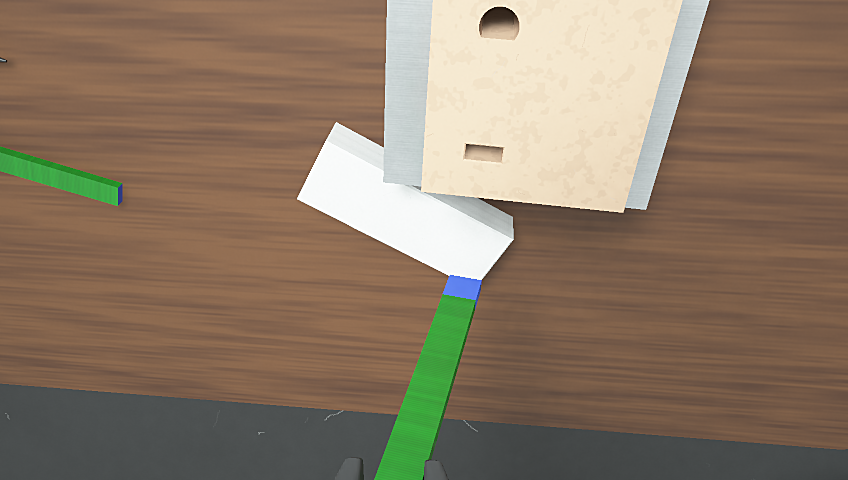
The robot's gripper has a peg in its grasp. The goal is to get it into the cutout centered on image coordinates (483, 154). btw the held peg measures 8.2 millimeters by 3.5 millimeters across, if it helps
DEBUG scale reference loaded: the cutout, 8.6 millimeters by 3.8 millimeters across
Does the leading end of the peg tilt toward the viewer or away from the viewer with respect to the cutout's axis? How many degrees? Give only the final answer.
1° toward
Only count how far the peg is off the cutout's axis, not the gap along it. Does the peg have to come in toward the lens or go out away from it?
in
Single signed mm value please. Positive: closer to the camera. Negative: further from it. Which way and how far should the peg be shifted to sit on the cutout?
34
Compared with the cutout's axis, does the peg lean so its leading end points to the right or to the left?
Right
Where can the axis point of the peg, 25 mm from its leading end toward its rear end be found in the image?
(442, 350)
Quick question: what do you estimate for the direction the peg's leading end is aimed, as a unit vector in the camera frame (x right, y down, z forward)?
[0.25, -0.55, 0.79]
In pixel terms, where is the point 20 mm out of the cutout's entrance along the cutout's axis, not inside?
(480, 198)
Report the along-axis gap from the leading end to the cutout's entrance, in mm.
4
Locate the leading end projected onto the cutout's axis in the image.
(483, 163)
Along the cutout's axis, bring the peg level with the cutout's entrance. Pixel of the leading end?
(466, 272)
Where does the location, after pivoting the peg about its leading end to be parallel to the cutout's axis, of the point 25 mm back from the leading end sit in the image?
(459, 352)
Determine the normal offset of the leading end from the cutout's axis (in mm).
34
